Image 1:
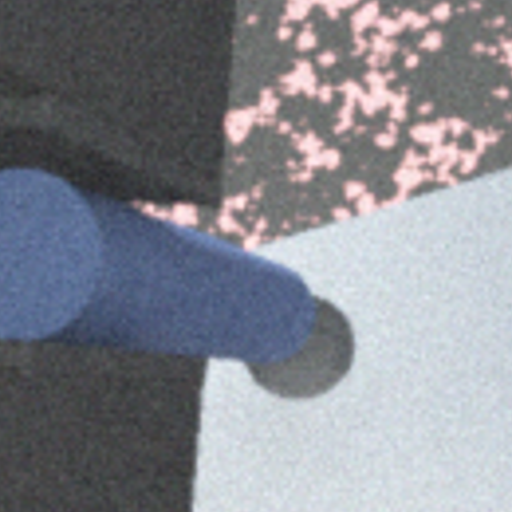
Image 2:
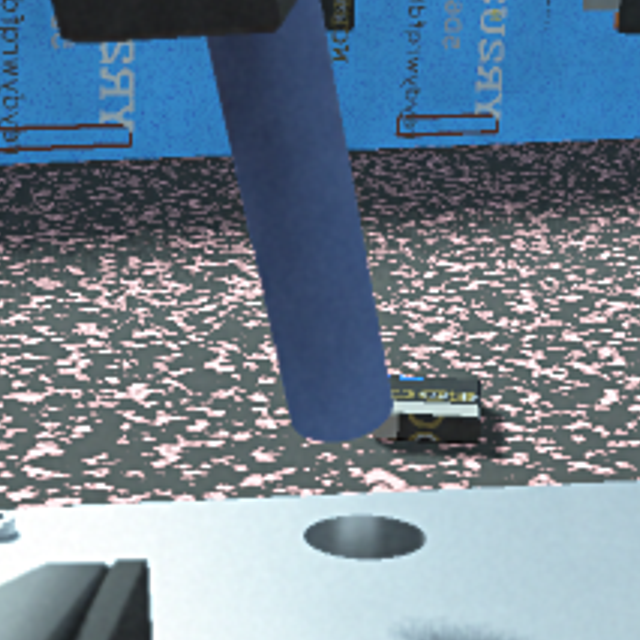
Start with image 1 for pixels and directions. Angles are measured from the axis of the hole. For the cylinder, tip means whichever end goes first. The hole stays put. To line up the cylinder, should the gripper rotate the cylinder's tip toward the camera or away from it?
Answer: Rotate the tip 17° toward the camera.
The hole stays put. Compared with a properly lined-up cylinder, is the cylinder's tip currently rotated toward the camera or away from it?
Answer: The tip is rotated 17° away from the camera.
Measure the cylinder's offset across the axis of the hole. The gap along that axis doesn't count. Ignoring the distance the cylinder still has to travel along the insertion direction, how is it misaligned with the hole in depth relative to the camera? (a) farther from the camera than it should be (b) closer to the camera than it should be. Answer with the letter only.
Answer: b
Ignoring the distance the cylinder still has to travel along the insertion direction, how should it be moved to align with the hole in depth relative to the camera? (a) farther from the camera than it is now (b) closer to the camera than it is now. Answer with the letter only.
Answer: a
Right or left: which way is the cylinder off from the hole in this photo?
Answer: It's off to the left.
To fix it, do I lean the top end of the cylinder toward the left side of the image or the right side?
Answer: Right side
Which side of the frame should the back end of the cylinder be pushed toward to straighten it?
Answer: Right
